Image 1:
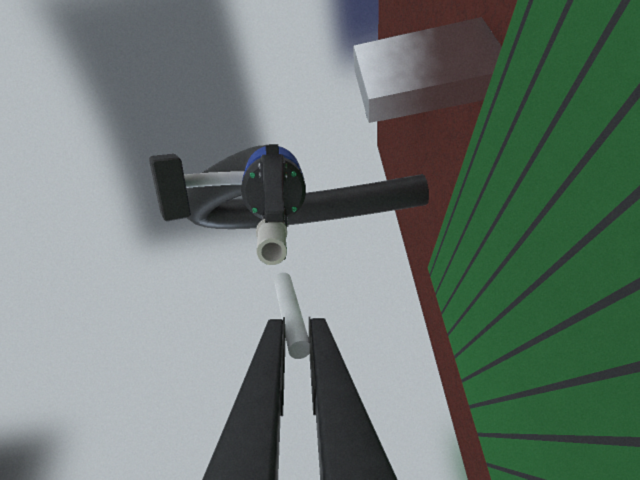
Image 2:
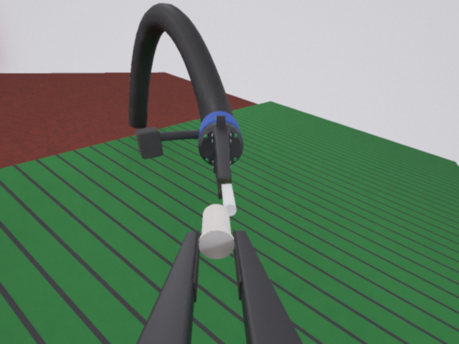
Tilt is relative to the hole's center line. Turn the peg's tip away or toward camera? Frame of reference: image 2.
away
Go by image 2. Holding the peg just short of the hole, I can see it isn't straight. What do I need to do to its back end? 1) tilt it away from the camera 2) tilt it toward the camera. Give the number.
2
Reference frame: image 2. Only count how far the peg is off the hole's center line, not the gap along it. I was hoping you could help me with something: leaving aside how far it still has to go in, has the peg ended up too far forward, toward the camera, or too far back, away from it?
back
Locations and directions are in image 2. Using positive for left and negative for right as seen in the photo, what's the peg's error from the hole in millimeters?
-10.6 mm
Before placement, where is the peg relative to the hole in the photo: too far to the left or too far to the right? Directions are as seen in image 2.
It's too far to the right.
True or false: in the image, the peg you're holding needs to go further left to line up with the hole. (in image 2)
True
